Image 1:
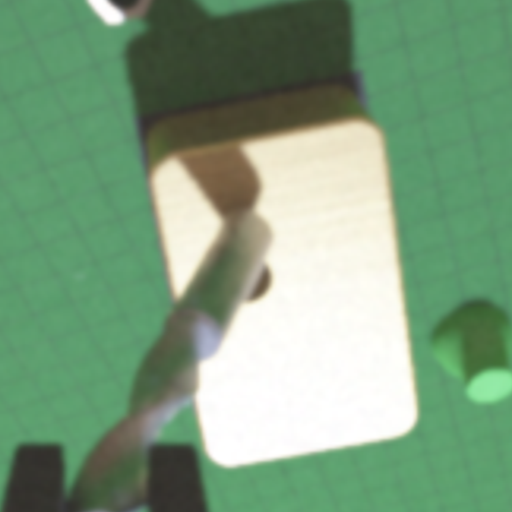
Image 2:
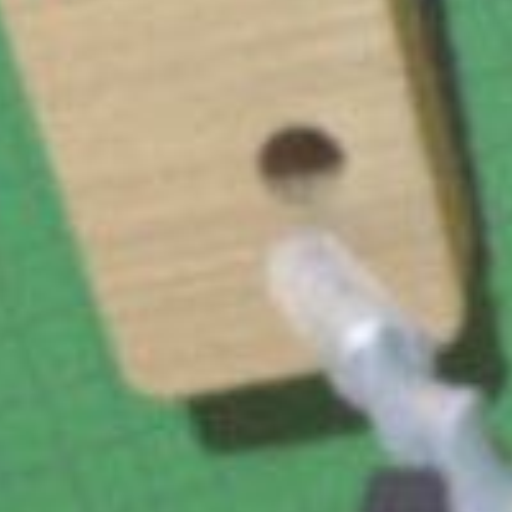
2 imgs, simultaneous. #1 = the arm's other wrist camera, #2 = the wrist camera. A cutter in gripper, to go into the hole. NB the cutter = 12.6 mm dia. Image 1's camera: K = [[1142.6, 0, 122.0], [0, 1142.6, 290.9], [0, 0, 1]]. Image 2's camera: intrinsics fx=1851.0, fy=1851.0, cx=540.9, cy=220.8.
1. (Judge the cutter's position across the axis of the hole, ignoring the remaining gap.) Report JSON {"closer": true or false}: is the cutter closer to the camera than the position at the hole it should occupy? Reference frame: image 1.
{"closer": true}

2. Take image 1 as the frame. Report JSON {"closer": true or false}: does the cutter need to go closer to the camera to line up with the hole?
{"closer": false}

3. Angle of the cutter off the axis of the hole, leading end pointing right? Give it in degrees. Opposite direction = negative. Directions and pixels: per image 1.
21

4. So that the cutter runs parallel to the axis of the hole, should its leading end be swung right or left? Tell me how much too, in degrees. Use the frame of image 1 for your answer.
Left, 21 deg

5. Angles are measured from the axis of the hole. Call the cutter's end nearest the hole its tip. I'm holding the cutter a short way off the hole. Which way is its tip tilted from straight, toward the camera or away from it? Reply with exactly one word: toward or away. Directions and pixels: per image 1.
toward
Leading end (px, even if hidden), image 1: (248,232)
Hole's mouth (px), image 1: (246,279)
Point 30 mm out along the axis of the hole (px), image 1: (260,335)
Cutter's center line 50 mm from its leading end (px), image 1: (183,354)
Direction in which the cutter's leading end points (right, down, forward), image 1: [0.34, -0.51, 0.79]
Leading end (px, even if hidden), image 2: (307,272)
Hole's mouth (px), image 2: (301,166)
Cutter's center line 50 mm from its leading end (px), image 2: (399,381)
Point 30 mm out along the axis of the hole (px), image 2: (274,253)
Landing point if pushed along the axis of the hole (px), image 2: (311,255)
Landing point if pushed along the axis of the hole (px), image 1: (245,223)
